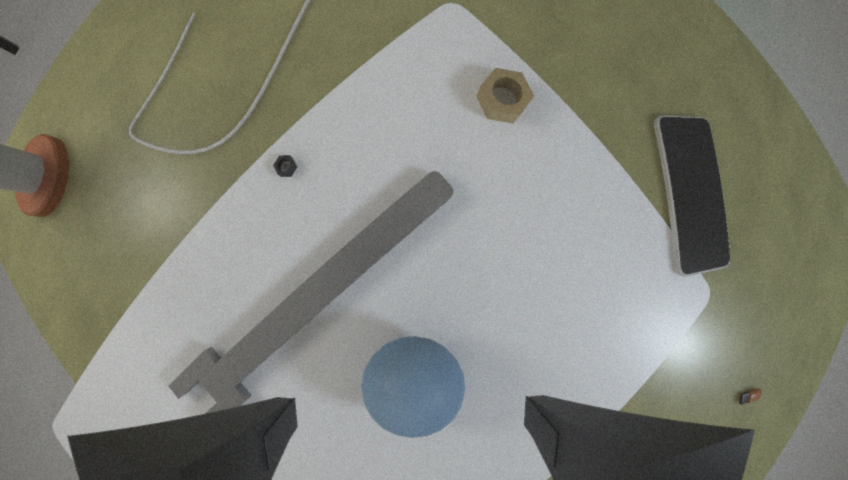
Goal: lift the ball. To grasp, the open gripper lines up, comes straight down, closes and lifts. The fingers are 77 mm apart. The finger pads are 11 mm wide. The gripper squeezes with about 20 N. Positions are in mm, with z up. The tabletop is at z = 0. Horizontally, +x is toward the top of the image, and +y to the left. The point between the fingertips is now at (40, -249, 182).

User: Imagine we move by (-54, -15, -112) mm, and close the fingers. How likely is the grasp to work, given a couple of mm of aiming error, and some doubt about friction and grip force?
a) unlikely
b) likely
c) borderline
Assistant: a

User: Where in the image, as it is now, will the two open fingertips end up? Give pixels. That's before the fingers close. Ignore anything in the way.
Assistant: (373, 423) and (494, 420)

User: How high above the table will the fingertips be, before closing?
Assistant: 70 mm

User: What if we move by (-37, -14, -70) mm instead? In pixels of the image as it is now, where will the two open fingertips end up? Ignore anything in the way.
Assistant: (364, 426) and (510, 422)

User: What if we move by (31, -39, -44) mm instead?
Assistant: (411, 307) and (581, 302)

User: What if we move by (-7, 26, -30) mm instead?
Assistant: (258, 396) and (440, 402)

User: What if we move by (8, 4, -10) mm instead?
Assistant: (290, 381) and (506, 381)

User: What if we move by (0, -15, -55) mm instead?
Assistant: (359, 369) and (522, 366)

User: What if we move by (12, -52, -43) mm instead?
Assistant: (441, 350) and (604, 340)
